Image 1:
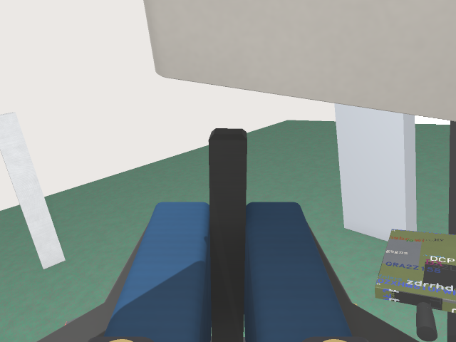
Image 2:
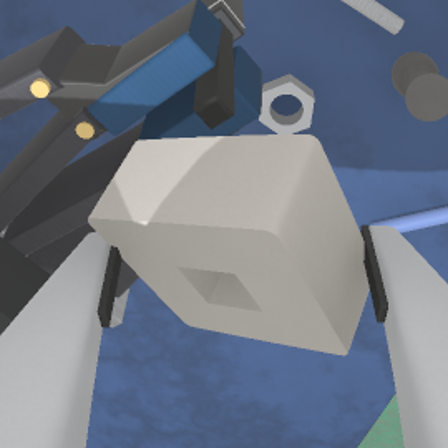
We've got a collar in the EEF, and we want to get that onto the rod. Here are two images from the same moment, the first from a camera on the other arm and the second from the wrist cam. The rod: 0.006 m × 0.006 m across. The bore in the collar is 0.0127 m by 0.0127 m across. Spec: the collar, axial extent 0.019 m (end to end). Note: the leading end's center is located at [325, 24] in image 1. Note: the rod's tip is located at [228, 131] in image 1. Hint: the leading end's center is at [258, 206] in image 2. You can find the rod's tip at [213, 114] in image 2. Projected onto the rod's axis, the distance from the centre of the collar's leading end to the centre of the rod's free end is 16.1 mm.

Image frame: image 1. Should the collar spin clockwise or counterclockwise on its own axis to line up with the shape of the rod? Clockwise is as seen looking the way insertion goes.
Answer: counterclockwise
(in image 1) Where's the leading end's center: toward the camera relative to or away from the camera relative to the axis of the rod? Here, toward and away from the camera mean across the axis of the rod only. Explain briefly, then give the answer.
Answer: Image 1: leading end at [325, 24], rod at [228, 131]
Image 2: leading end at [258, 206], rod at [213, 114]
Let g be the gap along the axis, d the offset away from image 1's camera, and s the offset to the right in image 1
s ≈ 14.2 mm
In image 1 it looks 15.8 mm out along the axis: 0.98 g + 0.21 d - 0.03 s = 15.8
In image 2 it looks 9.4 mm across the axis (right is positive): 0.83 d + 0.56 s = 9.4
Solving: g = 16.2 mm, d = 1.7 mm
=> away
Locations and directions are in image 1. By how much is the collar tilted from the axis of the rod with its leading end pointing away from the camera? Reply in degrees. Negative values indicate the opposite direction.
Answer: 29
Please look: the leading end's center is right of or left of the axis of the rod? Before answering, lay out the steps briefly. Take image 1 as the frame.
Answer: Leading end at [325, 24], rod at [228, 131]
Gap along the axis ≈ 16.1 mm
Pushed straight on, it lands at [316, 131]
Its miss has a component of 87.9 px right
Scale that way ≈ 6.19 px/mm
Offset = 87.9 / 6.19 = 14.2 mm
=> right
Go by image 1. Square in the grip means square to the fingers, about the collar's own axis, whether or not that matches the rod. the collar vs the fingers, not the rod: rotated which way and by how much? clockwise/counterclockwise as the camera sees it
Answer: counterclockwise, 26°
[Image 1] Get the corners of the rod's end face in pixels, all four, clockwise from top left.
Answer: [215, 128], [242, 128], [242, 134], [213, 134]
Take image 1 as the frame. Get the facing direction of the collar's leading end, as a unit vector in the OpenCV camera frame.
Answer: [0.00, 0.68, 0.74]
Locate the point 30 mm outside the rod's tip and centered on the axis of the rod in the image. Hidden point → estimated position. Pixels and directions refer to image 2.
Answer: [210, 205]
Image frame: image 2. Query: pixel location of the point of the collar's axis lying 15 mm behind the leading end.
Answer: [229, 270]
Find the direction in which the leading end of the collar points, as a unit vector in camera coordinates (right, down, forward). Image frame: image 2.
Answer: [0.39, -0.82, 0.41]
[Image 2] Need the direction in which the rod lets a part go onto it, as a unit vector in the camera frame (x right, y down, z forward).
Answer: [0.02, -0.70, 0.72]
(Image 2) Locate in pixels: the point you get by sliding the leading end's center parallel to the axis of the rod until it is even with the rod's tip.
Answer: [256, 159]
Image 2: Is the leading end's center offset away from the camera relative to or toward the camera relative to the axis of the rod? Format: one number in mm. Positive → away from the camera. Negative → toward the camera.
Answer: 11.4
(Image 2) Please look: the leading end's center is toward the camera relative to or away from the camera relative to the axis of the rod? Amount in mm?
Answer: away, 11.4 mm
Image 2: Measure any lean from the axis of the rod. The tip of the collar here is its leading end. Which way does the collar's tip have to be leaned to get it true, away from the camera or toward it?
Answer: Away
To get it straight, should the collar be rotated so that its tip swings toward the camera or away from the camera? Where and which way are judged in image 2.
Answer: Away from the camera
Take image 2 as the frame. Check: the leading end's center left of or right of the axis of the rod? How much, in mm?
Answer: right, 8.6 mm
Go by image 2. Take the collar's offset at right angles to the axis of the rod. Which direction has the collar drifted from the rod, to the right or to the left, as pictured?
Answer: It has drifted to the right.
